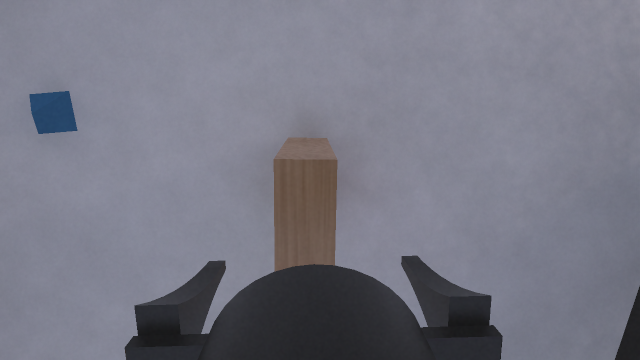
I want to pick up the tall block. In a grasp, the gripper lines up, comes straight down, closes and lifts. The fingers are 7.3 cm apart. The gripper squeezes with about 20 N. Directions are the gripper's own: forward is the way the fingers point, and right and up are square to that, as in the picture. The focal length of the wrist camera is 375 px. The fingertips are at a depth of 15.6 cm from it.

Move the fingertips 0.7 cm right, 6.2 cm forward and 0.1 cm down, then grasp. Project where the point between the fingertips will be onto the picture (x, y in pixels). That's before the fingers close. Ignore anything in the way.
(324, 219)

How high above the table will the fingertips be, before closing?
9.0 cm

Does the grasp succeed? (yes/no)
yes
